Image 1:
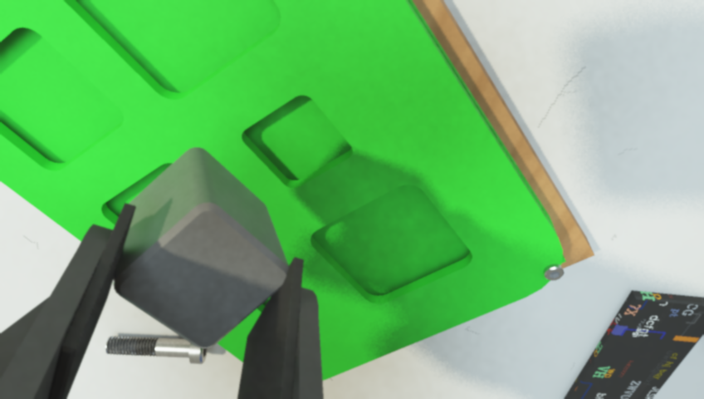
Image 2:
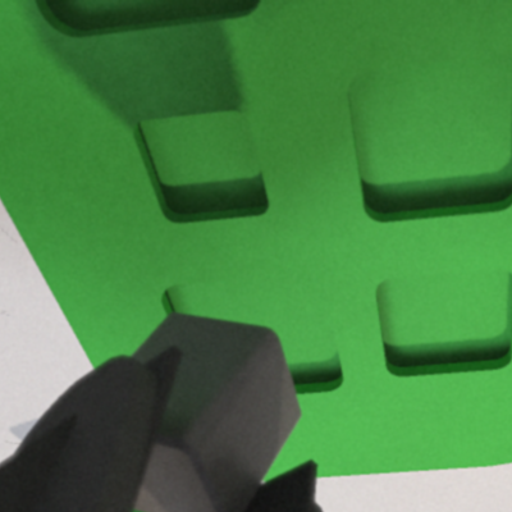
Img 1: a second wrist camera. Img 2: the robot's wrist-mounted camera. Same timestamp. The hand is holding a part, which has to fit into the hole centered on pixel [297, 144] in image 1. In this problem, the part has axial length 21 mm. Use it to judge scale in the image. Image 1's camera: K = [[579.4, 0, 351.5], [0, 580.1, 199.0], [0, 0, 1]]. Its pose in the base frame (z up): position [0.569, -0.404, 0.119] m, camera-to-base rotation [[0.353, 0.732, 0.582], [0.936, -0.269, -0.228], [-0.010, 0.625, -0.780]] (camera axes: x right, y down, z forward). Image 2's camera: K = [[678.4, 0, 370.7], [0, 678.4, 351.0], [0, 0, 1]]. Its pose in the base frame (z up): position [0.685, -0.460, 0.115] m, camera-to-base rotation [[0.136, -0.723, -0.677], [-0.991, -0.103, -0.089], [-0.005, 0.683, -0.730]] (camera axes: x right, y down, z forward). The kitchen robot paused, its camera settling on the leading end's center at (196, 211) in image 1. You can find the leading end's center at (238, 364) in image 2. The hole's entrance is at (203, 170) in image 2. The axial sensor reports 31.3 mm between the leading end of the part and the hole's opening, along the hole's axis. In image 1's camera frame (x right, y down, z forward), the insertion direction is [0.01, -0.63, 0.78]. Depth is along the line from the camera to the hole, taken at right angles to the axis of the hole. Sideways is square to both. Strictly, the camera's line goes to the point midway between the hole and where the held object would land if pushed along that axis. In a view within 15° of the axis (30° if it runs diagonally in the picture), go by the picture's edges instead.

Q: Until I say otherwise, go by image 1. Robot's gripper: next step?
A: Swing the part's rear end 14° to the left and 16° further from the camera, pivoting on its leading end. Move the part 15.1 mm to the right and 3.1 mm further from the camera. Then push it straight in.
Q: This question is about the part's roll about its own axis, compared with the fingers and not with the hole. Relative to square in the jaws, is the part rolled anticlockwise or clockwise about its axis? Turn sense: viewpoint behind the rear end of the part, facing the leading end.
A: Clockwise
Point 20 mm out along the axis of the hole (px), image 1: (288, 203)
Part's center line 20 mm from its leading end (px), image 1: (206, 278)
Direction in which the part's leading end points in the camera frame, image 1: [-0.29, -0.44, 0.85]
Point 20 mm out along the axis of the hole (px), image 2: (177, 240)
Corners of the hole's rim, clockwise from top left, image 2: (128, 122), (246, 109), (272, 214), (166, 225)
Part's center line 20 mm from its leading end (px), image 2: (156, 474)
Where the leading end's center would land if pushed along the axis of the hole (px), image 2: (265, 238)
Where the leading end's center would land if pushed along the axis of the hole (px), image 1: (229, 114)
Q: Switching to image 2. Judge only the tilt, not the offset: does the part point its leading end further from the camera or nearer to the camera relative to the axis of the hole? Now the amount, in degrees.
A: Nearer, 9°
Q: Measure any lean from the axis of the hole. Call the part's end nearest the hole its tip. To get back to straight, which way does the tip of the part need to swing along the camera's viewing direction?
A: Away from the camera
